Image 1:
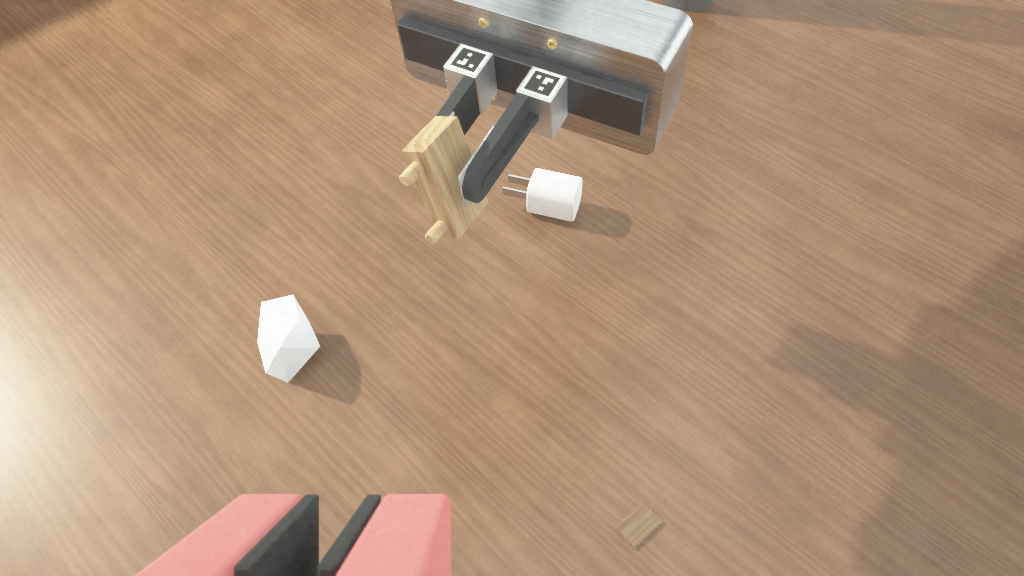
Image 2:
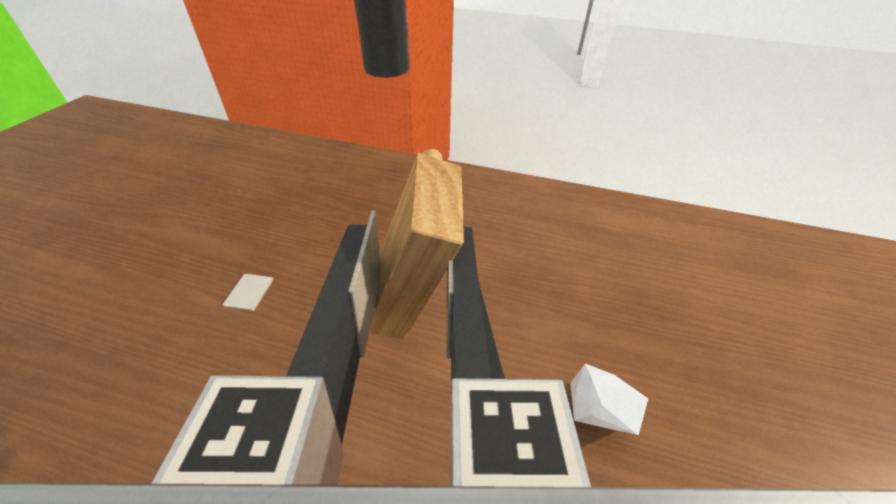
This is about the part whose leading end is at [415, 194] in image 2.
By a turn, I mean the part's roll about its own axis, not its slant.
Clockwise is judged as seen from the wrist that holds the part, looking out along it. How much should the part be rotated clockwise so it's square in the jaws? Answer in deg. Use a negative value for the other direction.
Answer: -20

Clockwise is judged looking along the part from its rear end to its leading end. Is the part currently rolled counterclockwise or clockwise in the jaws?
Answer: Clockwise
